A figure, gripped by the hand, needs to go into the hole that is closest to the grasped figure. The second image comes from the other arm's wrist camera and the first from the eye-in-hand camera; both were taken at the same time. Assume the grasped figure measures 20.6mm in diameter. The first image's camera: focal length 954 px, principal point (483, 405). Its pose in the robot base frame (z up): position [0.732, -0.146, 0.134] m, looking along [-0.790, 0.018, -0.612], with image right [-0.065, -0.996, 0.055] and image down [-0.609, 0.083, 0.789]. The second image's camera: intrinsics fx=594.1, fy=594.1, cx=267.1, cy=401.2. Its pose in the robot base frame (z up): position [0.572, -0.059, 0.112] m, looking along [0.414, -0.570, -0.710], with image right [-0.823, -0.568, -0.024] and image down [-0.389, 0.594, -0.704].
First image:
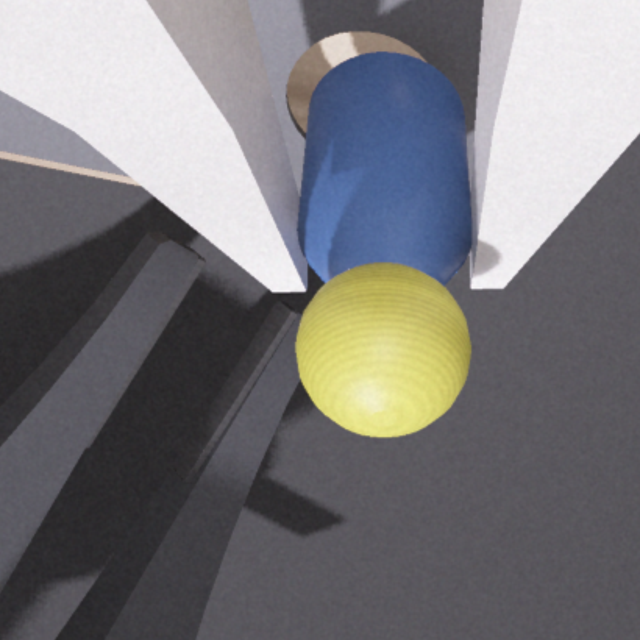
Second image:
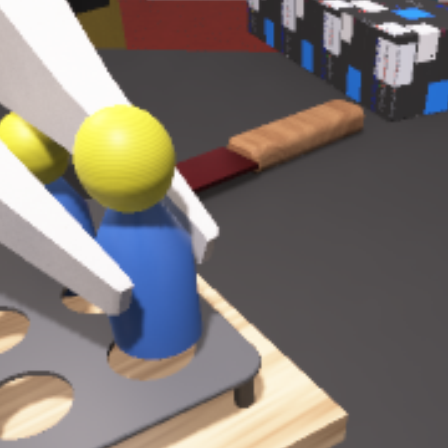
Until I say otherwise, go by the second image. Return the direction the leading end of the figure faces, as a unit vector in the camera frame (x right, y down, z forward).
[0.02, 0.70, 0.71]
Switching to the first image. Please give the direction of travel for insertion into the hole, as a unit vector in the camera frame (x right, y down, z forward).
[-0.05, -0.79, 0.61]
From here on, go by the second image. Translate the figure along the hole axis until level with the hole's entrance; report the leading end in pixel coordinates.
(161, 343)
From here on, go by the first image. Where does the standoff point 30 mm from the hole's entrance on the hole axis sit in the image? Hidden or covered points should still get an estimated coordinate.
(359, 257)
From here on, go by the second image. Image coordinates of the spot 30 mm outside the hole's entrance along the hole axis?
(127, 235)
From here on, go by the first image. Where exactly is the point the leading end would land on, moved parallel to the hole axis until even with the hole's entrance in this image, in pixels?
(387, 103)
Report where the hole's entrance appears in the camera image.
(364, 103)
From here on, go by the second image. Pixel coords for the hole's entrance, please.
(151, 350)
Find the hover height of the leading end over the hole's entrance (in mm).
4
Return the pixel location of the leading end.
(159, 332)
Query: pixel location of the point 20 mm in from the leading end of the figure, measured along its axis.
(144, 257)
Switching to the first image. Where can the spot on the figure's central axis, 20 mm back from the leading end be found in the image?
(385, 221)
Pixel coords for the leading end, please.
(387, 120)
